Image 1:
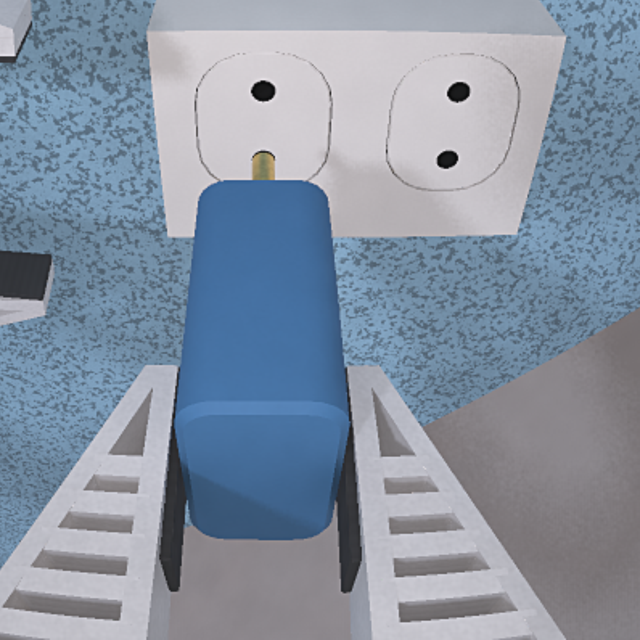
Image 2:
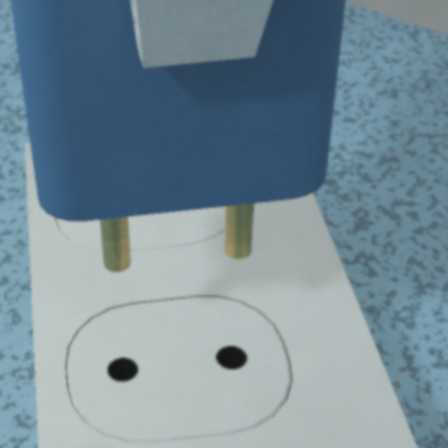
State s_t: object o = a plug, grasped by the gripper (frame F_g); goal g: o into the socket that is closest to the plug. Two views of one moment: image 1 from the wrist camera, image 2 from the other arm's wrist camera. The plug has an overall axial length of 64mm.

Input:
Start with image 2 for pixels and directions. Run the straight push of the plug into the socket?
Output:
Yes. It's lined up and straight, so guide it straight in.
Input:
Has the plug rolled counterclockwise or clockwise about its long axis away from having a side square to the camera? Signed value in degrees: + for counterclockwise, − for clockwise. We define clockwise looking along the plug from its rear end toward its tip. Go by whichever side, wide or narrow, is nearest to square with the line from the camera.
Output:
8
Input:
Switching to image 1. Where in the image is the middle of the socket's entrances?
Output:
[263, 126]
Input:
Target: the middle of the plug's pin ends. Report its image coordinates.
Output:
[263, 198]
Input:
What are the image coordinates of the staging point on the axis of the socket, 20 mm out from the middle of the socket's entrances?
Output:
[263, 180]
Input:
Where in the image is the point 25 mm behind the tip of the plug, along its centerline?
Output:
[263, 287]
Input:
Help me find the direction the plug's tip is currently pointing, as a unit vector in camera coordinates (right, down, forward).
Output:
[0.03, -0.59, 0.81]
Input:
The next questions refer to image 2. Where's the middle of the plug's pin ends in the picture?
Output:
[177, 258]
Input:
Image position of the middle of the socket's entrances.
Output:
[177, 363]
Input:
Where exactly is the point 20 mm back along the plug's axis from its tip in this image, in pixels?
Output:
[176, 157]
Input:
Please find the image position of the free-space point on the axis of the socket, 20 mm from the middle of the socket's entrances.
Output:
[175, 282]
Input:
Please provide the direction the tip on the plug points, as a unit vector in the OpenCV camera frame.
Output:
[0.06, 0.78, 0.63]
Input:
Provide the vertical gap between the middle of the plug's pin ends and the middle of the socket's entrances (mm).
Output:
25.3
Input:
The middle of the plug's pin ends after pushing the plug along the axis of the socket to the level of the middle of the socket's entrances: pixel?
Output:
[179, 363]
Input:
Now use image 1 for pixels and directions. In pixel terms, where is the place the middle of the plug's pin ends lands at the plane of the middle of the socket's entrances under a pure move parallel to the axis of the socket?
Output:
[263, 127]
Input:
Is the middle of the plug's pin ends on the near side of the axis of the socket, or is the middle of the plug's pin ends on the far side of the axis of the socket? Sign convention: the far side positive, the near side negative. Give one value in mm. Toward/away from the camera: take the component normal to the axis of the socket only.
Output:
0.3
